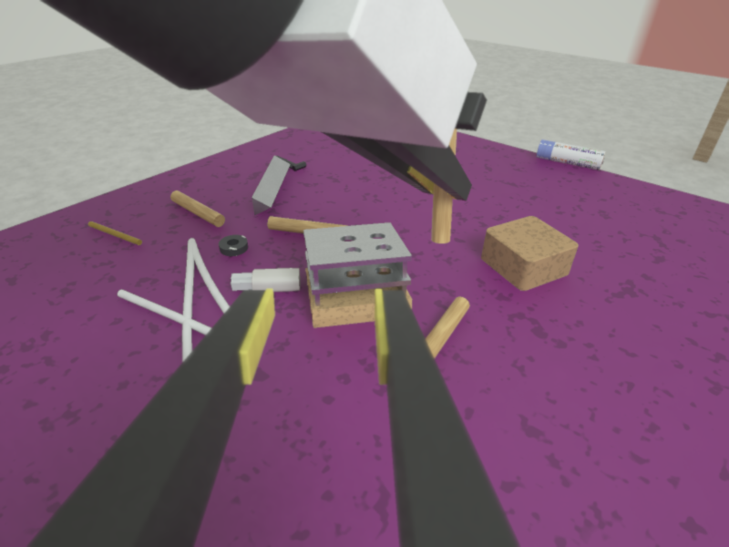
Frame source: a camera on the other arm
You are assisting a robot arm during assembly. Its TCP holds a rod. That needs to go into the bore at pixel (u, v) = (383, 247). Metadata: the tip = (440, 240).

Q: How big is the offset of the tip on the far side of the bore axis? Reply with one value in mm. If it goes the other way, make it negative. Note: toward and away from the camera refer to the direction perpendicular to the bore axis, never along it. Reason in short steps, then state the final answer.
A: Tip at (440, 240), bore at (383, 247)
Gap along the axis ≈ 15.6 mm
Pushed straight in, it lands at (439, 263)
Its miss has a component of 14.4 px to the near side
Scale that way ≈ 0.63 px/mm
Offset = 14.4 / 0.63 = 22.9 mm
=> -22.9
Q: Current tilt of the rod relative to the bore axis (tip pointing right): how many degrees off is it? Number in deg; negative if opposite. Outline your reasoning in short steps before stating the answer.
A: Tip at (440, 240)
20 mm back along its center line: (442, 208)
If it were straight, that would be at (442, 208)
The difference has a component of 0.2 px left
At about 1.7 px/mm, that's 0.2 / 1.7 = 0.1 mm
Its rear end leans asin(0.1 / 20) = 0° that way
=> 0
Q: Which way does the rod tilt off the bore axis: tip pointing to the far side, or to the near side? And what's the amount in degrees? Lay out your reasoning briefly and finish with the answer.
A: If it were straight, the rod would be seen about 67° from end-on
It's seen about 69° from end-on
Its rear end leans 69 - 67 = 2° to the far side, so its tip points to the near side
=> 2° to the near side
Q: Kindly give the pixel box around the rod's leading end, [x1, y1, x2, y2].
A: [431, 236, 450, 243]
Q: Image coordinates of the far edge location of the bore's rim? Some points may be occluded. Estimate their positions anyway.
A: (384, 243)
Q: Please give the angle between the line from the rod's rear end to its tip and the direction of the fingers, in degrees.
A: 57
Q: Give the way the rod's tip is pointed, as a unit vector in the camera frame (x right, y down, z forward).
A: [0.02, 0.91, 0.42]
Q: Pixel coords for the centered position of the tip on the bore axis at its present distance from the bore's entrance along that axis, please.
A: (383, 225)
